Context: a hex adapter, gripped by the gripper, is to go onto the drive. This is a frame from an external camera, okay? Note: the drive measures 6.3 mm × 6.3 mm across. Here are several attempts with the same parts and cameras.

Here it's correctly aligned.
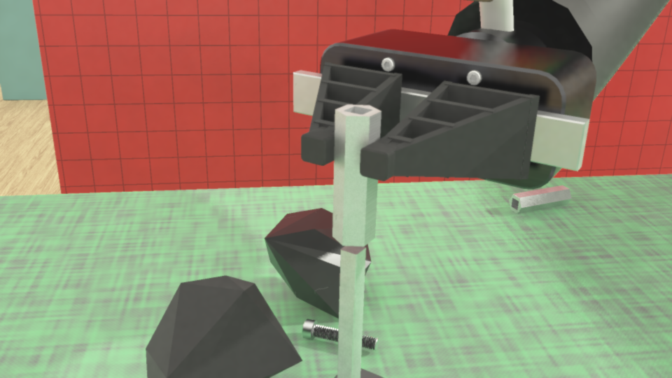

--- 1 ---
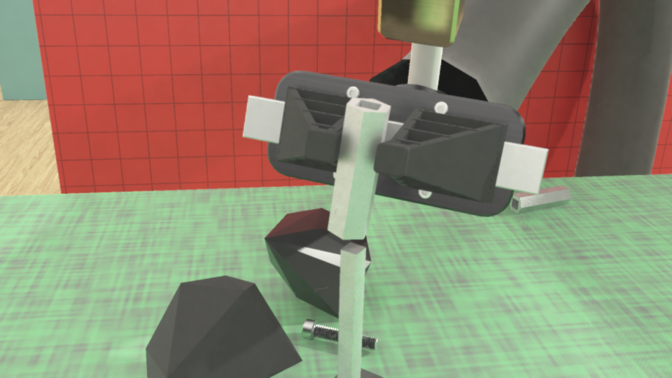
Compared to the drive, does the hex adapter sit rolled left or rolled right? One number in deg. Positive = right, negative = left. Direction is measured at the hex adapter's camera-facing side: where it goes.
18

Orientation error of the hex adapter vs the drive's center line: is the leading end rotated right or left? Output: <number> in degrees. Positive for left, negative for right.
7

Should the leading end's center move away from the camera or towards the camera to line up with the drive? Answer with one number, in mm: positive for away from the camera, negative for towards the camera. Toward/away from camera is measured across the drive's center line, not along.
-0.3

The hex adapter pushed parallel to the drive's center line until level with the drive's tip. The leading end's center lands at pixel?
[347, 247]

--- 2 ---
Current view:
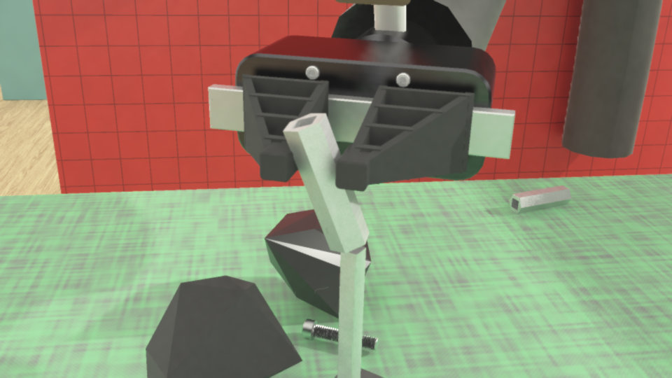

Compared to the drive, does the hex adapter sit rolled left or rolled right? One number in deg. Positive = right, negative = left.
18

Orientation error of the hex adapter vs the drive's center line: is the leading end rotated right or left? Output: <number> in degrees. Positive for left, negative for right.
-20

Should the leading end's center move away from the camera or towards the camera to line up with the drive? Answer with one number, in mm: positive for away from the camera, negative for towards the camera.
2.3

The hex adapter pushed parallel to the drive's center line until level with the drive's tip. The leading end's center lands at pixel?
[349, 251]

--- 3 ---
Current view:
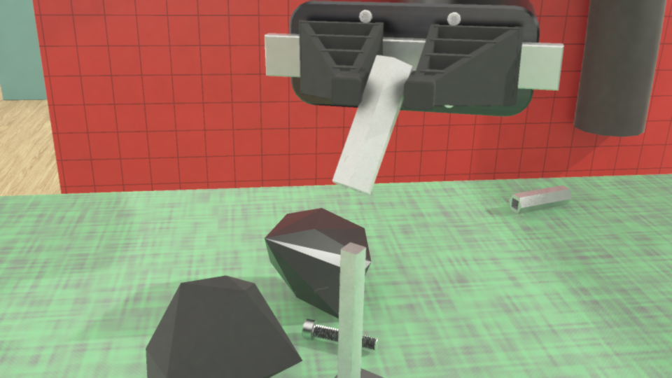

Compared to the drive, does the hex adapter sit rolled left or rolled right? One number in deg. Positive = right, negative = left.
19

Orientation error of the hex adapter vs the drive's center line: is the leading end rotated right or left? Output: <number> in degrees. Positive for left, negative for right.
17

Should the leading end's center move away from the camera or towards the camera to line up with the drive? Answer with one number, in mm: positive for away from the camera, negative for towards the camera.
-3.5

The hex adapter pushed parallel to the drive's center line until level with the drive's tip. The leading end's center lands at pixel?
[349, 243]

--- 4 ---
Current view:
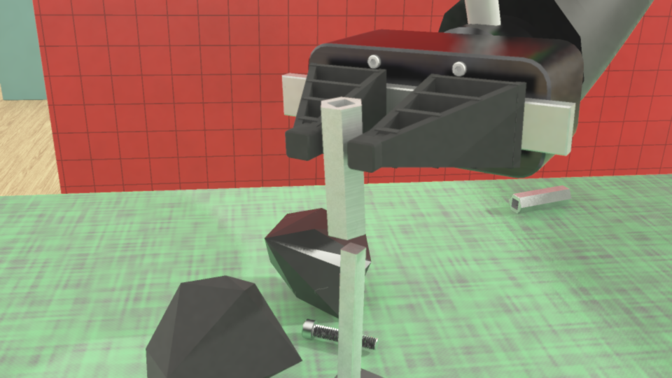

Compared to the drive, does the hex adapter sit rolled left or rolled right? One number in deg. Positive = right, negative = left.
-27

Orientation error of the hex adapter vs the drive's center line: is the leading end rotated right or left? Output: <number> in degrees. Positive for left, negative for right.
-4

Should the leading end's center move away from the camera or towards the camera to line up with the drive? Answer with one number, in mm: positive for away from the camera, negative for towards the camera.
-1.4

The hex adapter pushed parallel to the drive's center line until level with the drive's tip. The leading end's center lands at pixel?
[346, 246]
